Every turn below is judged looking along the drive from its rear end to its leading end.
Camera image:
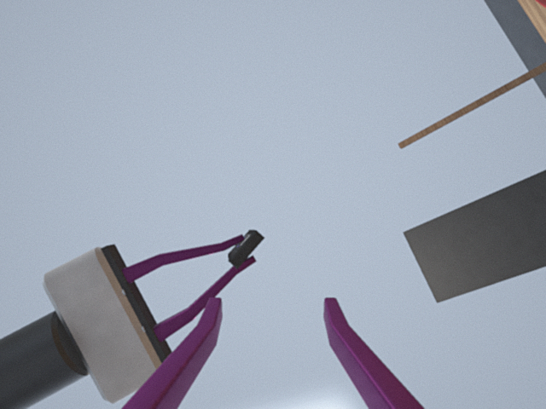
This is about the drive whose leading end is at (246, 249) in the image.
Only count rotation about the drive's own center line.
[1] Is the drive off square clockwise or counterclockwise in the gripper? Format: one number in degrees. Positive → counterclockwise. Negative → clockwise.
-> -20
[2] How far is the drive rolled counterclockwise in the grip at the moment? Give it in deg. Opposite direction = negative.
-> -20
